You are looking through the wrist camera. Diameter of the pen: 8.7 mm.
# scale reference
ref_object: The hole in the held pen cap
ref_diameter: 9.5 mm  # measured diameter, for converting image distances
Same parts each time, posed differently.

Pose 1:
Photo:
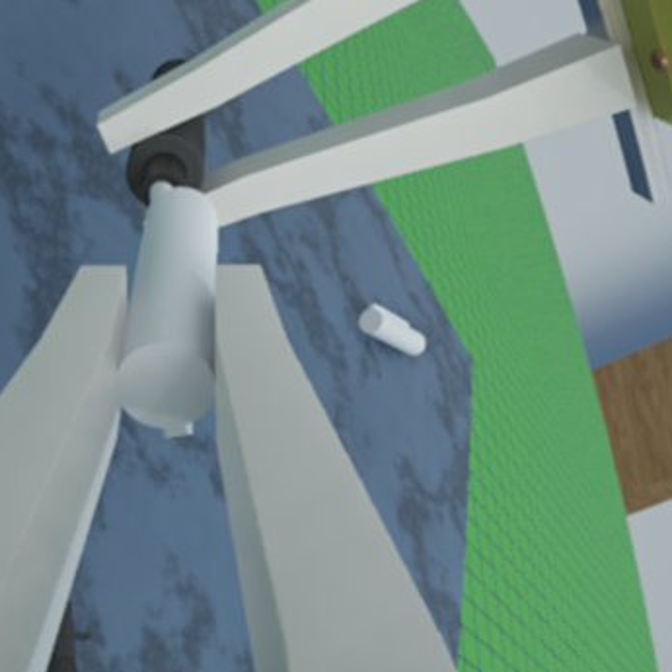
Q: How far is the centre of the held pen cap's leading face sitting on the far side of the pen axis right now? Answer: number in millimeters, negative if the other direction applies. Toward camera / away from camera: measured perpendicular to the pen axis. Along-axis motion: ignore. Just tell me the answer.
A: +2
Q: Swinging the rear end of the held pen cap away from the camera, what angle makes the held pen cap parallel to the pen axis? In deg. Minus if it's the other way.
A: -2
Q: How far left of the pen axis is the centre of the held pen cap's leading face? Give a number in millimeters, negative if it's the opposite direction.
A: -4
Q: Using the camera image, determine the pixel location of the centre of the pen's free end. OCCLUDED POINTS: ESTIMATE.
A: (159, 208)
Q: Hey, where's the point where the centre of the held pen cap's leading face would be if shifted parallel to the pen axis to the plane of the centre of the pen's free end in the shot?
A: (181, 219)

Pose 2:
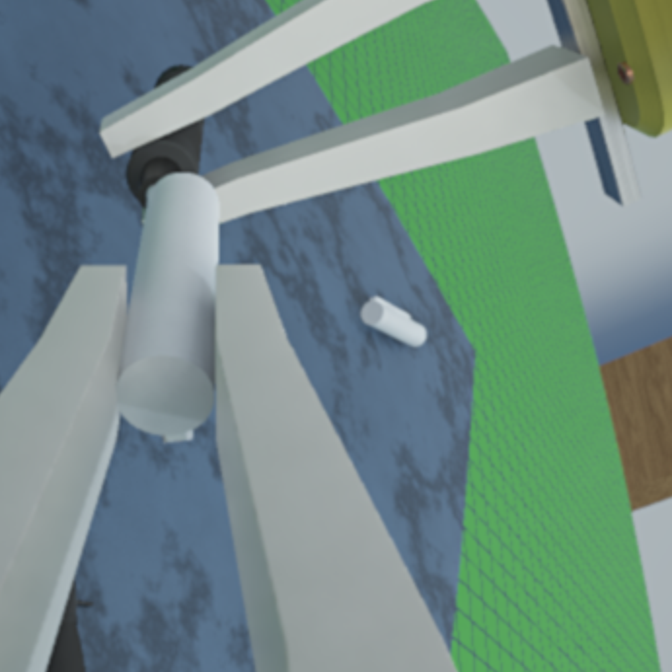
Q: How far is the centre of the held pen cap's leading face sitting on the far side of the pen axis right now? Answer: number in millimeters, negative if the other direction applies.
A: -8
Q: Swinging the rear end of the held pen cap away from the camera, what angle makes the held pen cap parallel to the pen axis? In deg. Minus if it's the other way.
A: -6
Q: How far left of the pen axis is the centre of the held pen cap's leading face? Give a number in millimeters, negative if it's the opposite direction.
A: -5
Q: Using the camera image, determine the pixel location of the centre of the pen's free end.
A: (154, 209)
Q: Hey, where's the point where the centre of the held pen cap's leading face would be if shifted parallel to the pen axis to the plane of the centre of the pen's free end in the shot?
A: (187, 176)

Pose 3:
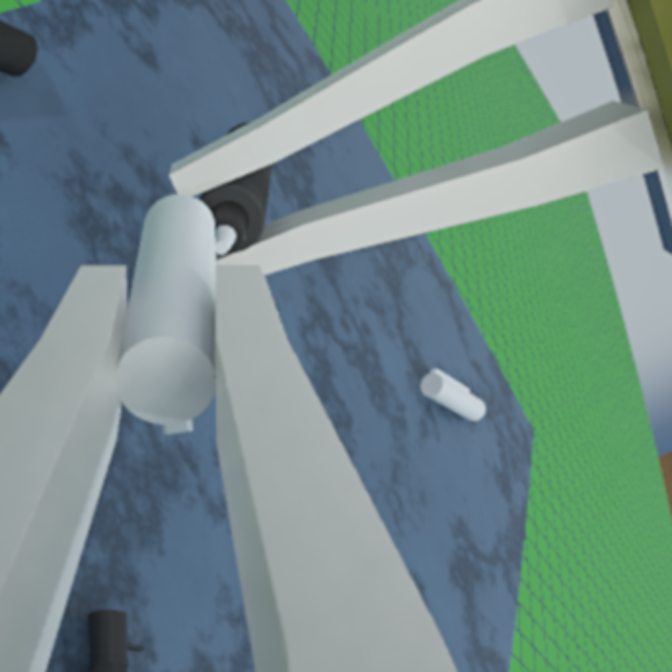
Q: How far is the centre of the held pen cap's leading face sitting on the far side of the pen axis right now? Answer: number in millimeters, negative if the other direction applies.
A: -6
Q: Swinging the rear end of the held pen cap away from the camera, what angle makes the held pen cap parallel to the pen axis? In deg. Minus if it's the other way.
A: -3
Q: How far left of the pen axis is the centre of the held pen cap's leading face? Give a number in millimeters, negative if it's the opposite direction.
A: +8
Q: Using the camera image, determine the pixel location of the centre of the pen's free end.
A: (221, 247)
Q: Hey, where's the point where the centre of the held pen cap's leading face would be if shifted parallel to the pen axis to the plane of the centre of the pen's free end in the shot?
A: (190, 202)

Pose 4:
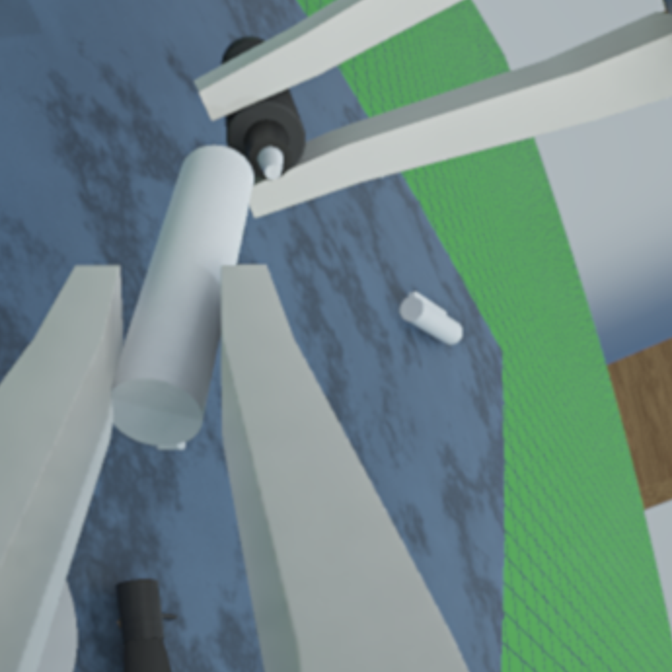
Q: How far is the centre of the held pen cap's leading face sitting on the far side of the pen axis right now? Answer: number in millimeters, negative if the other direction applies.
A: -1
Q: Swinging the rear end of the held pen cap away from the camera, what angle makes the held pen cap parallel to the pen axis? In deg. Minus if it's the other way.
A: -15
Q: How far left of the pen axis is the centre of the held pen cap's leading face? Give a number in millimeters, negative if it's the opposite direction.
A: +9
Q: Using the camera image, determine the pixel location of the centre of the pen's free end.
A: (273, 172)
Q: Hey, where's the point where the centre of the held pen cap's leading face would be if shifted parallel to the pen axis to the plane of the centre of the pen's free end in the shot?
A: (217, 171)

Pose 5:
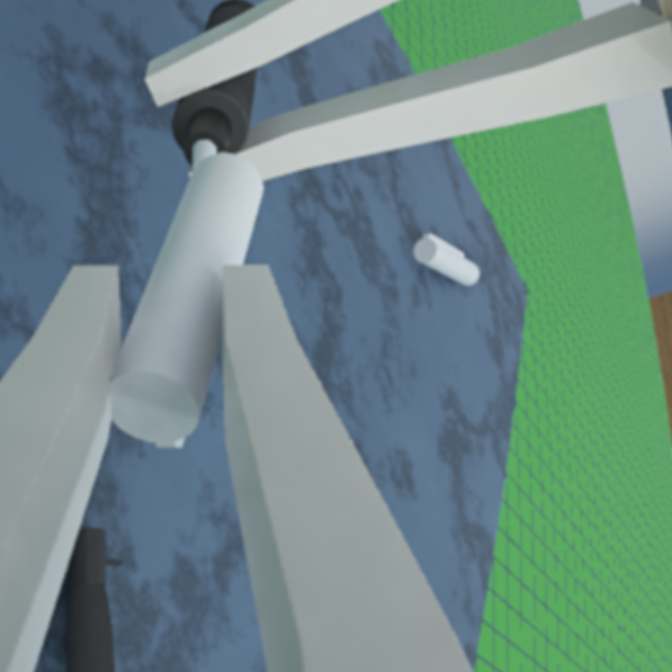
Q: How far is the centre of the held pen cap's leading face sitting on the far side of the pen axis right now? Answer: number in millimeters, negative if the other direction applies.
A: -2
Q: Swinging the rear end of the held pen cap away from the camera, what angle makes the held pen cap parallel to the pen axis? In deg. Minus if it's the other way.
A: -9
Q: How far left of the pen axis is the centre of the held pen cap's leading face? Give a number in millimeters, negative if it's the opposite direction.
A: -5
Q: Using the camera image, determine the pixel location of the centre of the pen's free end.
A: (199, 168)
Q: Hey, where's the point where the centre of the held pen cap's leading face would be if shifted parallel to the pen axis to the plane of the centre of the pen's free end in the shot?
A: (230, 165)

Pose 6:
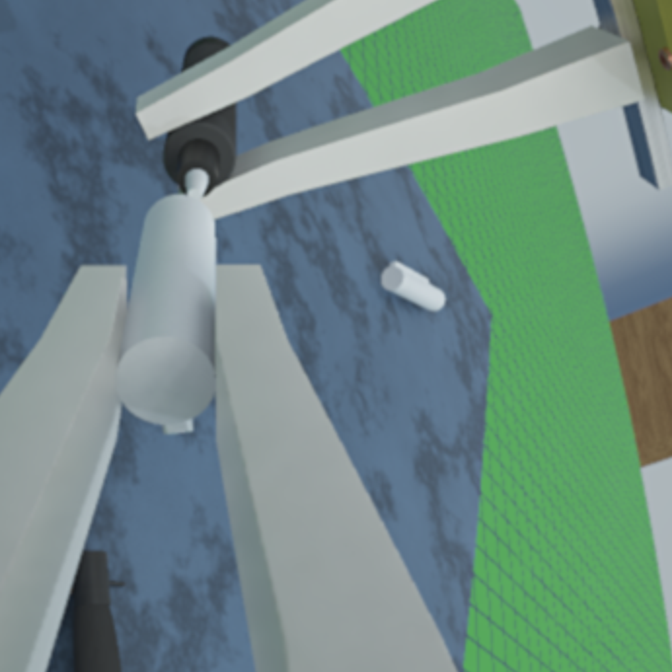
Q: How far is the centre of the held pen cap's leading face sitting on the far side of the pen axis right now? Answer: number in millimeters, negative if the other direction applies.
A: +1
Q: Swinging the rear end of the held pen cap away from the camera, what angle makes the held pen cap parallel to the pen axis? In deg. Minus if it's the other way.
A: +4
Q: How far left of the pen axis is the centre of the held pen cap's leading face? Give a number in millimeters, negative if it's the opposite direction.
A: +2
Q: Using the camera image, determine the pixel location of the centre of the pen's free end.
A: (194, 195)
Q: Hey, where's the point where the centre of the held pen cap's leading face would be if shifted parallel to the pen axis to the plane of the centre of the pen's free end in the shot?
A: (183, 197)

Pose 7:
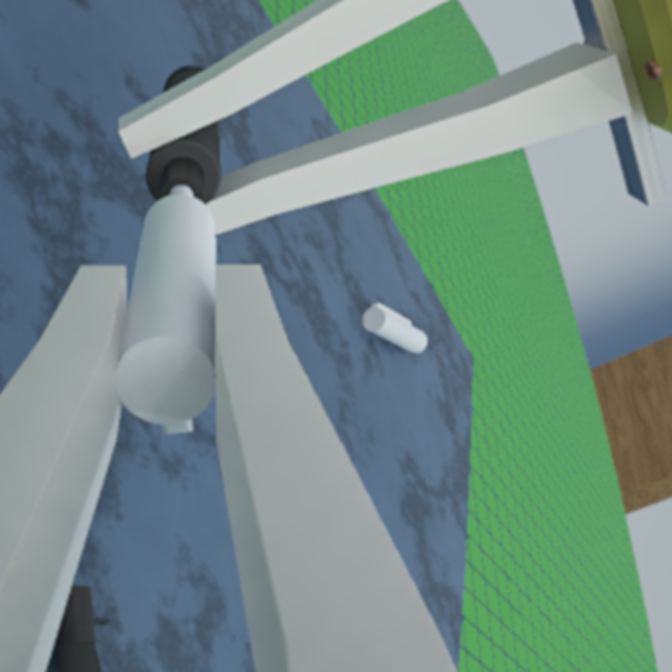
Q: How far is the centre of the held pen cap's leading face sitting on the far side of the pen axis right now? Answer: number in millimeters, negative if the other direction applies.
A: 0
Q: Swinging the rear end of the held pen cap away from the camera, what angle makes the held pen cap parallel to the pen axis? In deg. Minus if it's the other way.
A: 0
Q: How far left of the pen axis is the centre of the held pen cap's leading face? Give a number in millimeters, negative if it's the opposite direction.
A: 0
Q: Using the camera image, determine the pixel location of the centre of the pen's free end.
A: (179, 210)
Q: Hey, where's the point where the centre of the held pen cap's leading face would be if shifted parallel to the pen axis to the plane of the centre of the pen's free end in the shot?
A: (180, 210)

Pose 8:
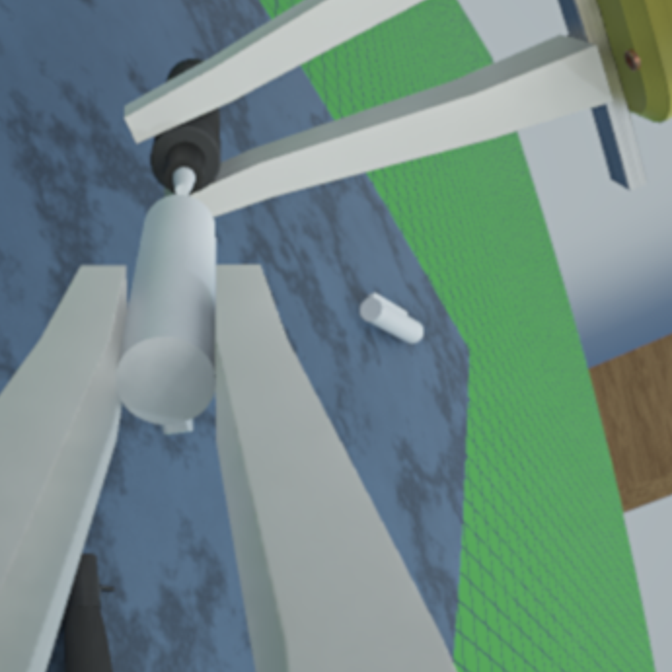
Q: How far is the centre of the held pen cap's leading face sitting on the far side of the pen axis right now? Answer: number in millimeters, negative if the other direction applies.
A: 0
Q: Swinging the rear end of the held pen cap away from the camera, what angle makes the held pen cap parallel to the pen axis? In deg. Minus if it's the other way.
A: 0
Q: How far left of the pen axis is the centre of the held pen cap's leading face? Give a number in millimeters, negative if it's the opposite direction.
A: 0
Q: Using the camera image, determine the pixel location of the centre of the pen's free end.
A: (182, 190)
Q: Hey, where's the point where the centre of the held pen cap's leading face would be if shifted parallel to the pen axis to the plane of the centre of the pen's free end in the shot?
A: (182, 190)
